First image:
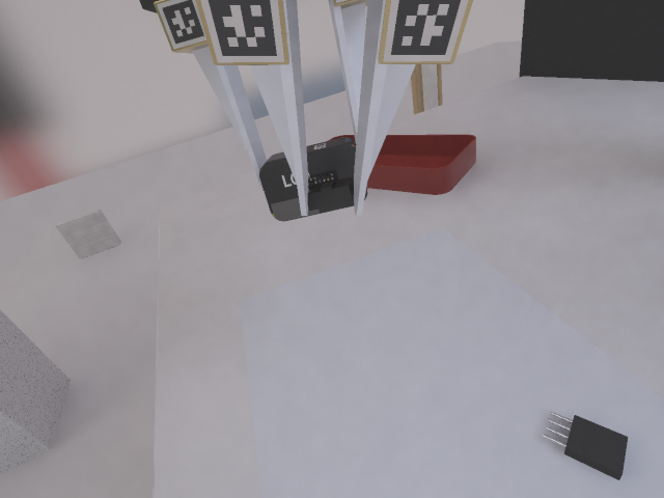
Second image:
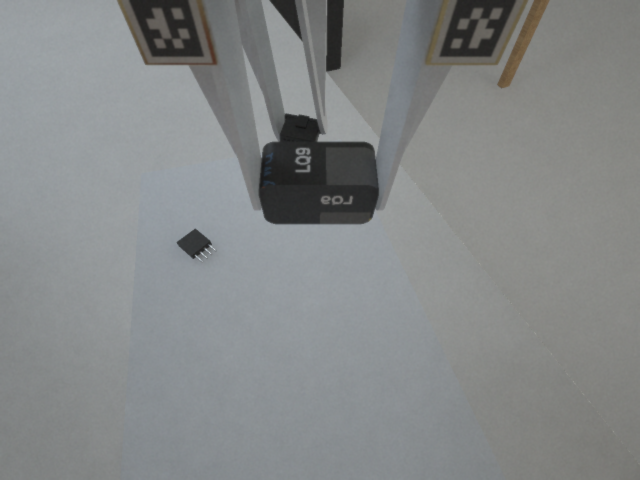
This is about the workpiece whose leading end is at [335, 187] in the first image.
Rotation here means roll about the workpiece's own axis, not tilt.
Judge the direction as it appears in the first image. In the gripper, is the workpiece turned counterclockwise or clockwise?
Counterclockwise

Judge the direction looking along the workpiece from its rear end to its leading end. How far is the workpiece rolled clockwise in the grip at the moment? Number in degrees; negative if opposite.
-16

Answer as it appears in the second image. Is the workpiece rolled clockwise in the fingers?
Yes
